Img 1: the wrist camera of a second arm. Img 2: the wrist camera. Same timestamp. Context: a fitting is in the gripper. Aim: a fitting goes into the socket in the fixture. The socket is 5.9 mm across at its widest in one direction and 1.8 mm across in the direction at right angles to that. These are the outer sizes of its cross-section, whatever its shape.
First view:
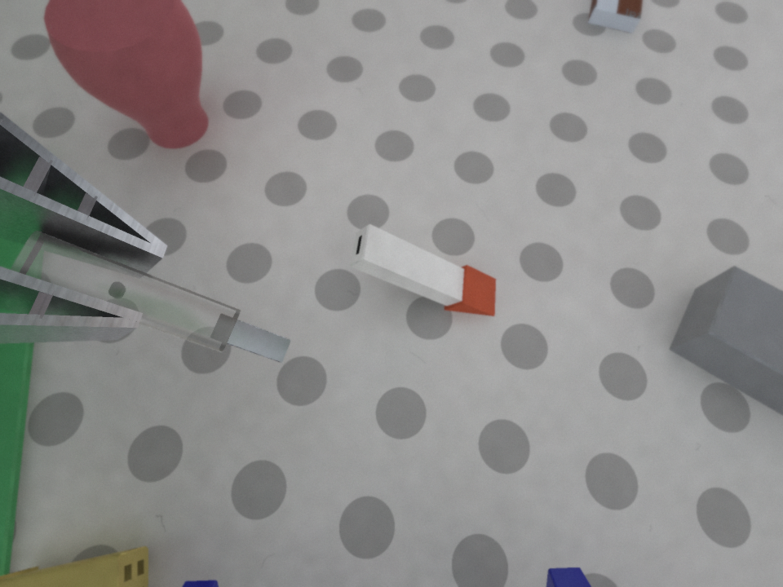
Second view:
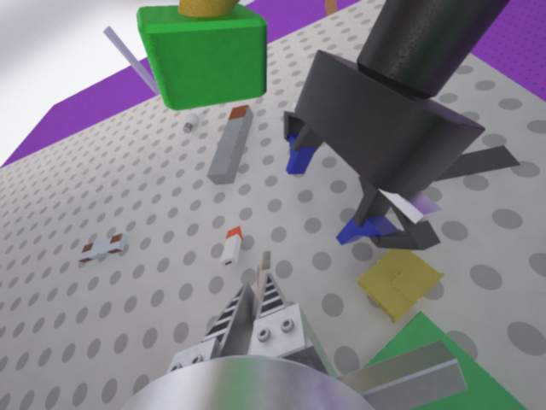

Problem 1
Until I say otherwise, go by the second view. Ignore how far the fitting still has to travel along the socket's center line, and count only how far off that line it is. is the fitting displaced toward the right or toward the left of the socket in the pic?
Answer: toward the right

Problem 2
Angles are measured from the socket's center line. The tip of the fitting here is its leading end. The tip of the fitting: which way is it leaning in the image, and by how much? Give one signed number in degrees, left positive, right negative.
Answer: -2°

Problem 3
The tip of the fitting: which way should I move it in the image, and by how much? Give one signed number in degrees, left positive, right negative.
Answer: 2°

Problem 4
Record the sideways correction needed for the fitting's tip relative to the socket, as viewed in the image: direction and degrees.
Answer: Left, 2°

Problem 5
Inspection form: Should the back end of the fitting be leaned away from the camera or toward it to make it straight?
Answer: The back end should be leaned 8° toward the camera.

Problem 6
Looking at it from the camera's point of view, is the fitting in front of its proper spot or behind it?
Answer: front

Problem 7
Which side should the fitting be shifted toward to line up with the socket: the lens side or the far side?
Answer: the far side

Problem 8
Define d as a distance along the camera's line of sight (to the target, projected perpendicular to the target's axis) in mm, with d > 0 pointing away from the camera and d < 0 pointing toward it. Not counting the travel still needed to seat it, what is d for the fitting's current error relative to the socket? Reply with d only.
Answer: -23.7
